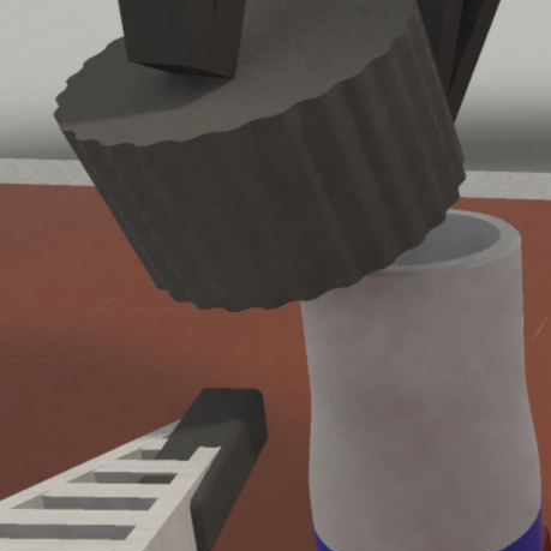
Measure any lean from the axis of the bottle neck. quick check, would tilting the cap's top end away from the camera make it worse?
no
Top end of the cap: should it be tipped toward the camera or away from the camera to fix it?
away
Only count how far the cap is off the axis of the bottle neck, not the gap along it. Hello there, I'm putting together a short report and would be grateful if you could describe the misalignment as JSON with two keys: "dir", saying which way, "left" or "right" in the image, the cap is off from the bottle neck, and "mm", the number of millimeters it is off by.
{"dir": "left", "mm": 11.8}
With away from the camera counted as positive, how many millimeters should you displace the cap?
14.0 mm
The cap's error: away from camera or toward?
Toward the camera.
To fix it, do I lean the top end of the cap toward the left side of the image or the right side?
Right side
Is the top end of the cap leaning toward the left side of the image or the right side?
Left side
